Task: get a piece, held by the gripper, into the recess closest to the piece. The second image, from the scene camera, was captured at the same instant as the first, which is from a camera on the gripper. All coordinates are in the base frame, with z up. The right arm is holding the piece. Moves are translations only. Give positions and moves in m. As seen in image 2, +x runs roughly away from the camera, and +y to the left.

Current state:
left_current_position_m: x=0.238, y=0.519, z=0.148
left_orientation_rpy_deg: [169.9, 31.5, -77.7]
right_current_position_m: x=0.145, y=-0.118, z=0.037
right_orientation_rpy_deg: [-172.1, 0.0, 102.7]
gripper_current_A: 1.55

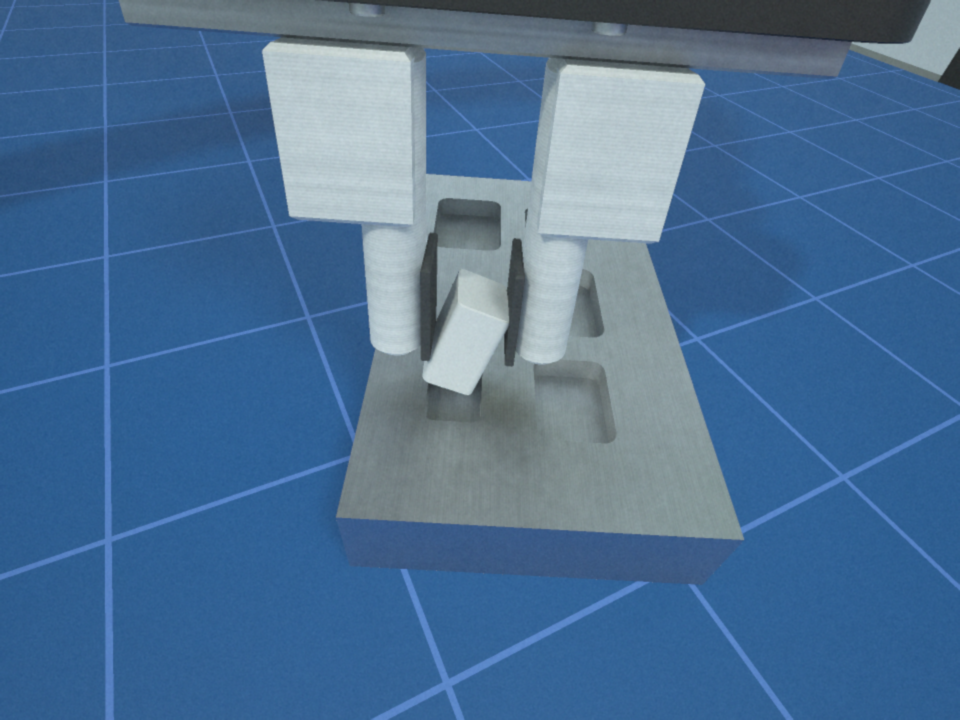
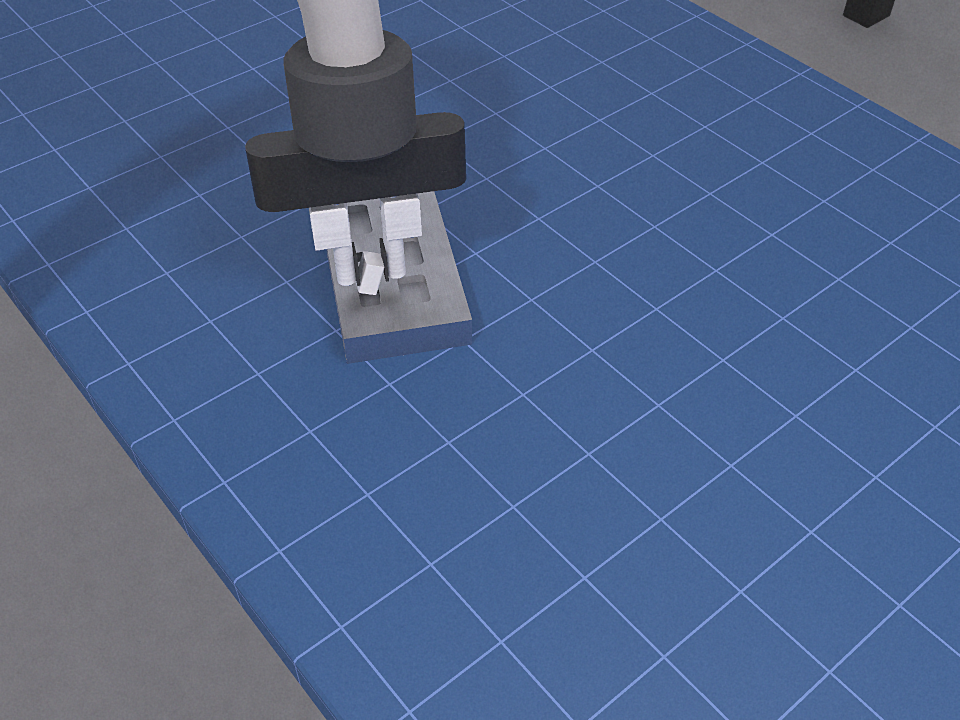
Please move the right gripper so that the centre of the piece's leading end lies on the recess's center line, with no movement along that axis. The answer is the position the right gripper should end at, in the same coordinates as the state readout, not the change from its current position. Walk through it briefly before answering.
Now at x=0.145, y=-0.118, z=0.037
Move by x=-0.002, y=-0.002, z=0.000
x: 0.145 - 0.002 = 0.143
y: -0.118 - 0.002 = -0.120
z: 0.037 + 0.000 = 0.037
Answer: x=0.143, y=-0.120, z=0.037
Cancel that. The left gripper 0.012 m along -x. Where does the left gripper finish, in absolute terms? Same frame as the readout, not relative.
x=0.226, y=0.519, z=0.148
